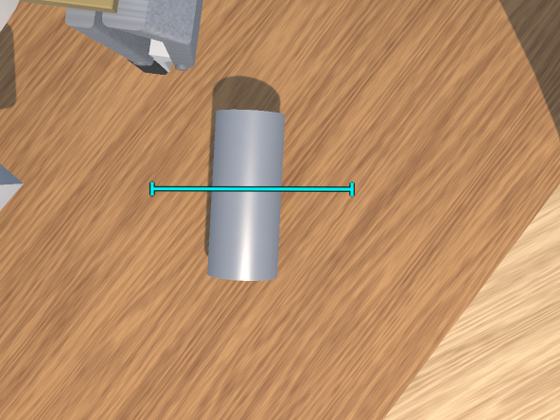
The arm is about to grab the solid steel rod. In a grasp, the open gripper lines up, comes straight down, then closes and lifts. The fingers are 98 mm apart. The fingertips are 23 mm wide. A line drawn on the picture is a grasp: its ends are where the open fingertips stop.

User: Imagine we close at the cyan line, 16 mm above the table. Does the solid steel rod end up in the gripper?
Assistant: Yes
